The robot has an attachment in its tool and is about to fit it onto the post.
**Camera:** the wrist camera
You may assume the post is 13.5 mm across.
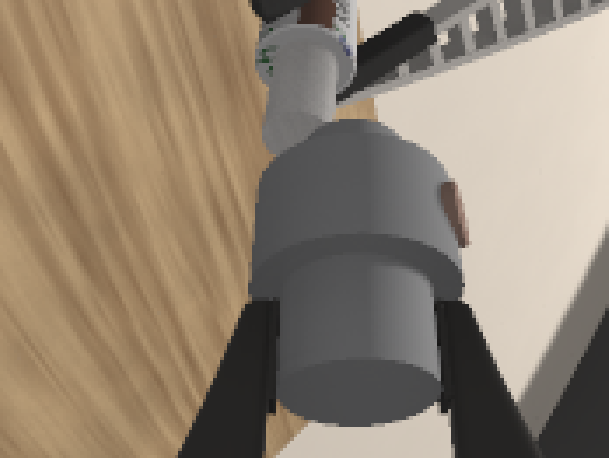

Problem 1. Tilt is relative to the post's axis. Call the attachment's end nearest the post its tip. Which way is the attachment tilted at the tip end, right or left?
Left

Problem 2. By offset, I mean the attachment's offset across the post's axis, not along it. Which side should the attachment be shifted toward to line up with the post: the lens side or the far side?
the far side

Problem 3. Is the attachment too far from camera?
No

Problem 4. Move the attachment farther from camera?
Yes

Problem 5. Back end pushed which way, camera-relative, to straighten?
Toward the camera.

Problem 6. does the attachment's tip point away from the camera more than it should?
no

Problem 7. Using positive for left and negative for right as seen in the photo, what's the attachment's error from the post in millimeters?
-10.1 mm
